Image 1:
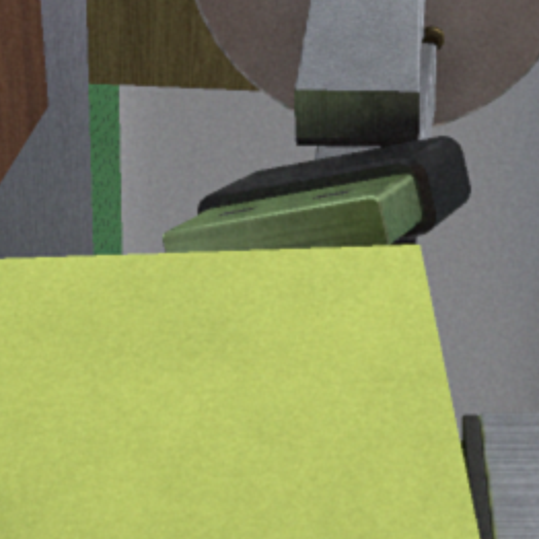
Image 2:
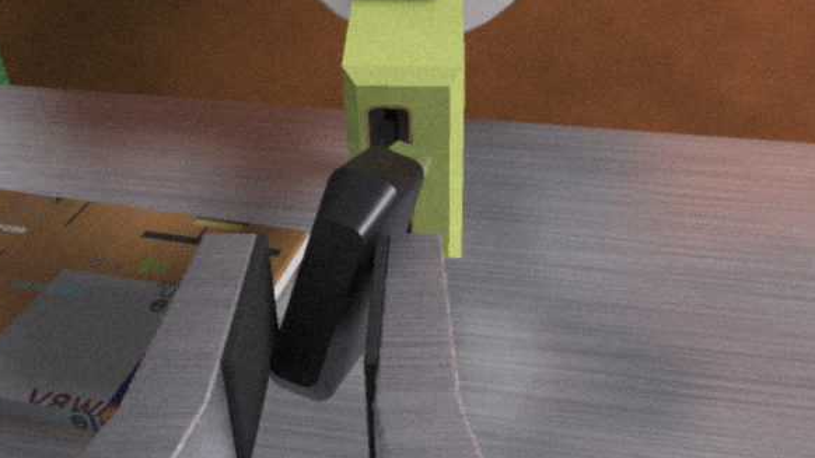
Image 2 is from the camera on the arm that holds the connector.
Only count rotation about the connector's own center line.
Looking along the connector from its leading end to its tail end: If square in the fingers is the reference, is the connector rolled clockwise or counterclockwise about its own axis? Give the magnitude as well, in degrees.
counterclockwise, 19°

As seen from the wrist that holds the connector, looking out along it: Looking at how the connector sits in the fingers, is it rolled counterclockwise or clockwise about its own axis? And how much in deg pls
clockwise, 19°

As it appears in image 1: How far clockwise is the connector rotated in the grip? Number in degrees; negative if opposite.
-19
